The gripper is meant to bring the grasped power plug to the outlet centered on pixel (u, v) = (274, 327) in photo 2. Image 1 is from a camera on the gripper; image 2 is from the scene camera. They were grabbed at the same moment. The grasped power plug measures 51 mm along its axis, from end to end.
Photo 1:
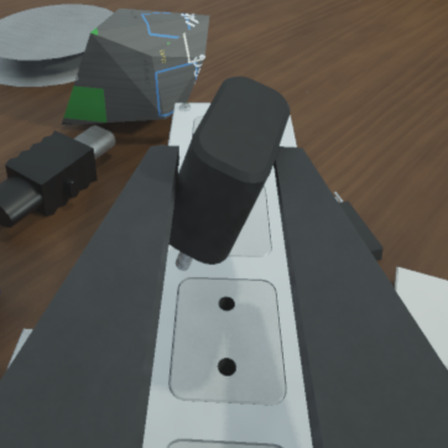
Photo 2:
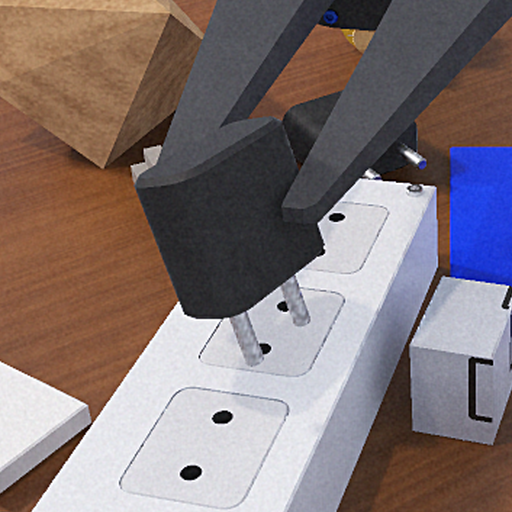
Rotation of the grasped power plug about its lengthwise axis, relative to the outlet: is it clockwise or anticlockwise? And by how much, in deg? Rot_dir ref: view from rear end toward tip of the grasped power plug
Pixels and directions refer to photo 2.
16° clockwise

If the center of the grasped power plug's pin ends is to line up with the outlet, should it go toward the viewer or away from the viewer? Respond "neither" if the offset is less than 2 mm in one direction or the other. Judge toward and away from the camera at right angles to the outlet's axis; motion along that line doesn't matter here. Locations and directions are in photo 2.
Away

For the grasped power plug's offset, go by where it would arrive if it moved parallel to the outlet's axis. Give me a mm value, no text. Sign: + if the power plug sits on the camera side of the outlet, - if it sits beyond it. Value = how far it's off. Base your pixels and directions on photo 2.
23.3

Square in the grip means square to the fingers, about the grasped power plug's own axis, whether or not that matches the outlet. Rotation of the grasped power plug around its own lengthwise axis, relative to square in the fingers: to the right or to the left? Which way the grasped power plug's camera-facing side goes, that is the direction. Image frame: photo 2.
Left

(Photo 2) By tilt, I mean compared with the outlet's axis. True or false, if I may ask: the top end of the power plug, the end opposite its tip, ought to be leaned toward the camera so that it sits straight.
True

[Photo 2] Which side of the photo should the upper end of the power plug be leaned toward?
The right.

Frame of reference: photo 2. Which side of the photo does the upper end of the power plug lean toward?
The left.
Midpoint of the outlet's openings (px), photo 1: (226, 333)
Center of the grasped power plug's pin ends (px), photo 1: (192, 240)
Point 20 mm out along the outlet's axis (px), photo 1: (225, 279)
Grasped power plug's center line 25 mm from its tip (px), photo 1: (216, 186)
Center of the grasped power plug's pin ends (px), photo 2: (280, 342)
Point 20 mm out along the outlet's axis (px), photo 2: (267, 263)
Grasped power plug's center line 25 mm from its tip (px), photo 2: (245, 249)
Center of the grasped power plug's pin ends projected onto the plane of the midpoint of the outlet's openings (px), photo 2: (284, 383)
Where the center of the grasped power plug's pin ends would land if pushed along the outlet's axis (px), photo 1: (194, 270)

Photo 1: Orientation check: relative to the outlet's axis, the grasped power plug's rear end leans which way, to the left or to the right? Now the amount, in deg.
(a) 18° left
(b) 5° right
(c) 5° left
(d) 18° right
d

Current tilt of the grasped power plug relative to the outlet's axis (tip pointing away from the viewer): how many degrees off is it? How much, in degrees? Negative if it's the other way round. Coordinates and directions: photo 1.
10

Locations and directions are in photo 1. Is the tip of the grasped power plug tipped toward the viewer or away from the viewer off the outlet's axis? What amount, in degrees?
10° away
